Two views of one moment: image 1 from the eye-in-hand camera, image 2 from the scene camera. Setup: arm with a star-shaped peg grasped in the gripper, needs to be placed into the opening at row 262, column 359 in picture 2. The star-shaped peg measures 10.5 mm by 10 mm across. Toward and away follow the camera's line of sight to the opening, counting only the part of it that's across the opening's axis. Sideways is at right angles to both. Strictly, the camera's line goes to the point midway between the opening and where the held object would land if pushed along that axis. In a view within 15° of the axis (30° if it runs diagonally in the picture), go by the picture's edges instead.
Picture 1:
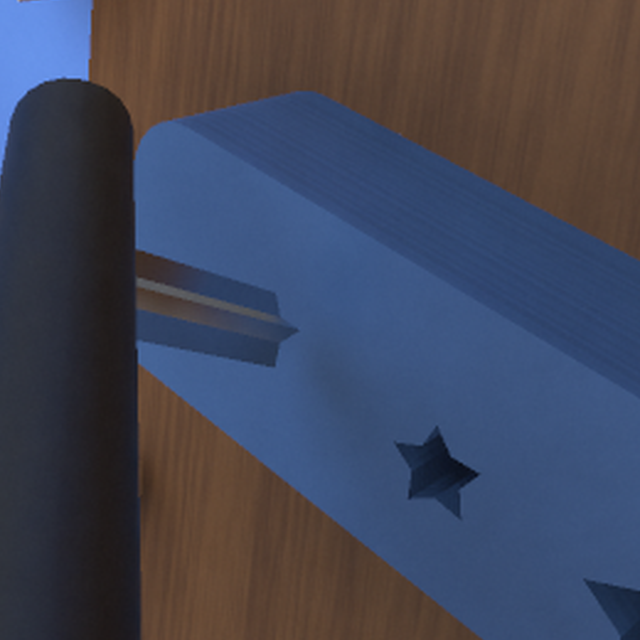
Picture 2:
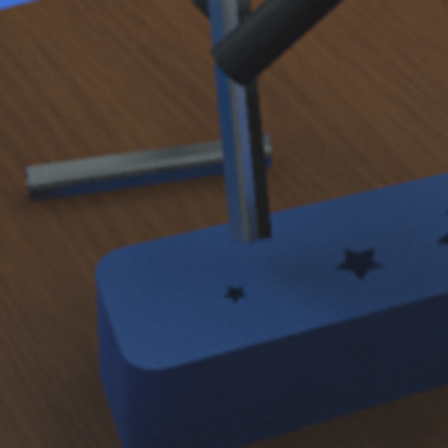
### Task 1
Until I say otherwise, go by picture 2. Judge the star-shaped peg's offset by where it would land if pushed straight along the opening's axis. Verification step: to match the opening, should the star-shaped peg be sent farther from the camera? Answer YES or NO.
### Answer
YES
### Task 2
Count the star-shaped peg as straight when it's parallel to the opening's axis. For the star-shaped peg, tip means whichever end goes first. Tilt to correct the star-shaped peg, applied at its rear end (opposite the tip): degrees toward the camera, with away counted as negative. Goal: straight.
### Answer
25°
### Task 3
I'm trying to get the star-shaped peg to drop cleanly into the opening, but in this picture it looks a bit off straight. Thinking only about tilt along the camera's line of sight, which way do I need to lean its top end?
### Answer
Toward the camera
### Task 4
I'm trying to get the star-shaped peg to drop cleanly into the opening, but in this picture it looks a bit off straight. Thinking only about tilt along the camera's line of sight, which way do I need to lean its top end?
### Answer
Toward the camera
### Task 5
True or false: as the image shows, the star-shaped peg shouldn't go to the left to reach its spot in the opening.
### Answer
True
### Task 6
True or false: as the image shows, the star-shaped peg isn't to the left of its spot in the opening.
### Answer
False
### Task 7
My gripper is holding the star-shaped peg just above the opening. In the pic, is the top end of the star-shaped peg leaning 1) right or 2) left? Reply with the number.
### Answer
2
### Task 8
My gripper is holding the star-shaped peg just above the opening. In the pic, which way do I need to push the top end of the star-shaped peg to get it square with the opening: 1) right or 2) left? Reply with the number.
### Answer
1
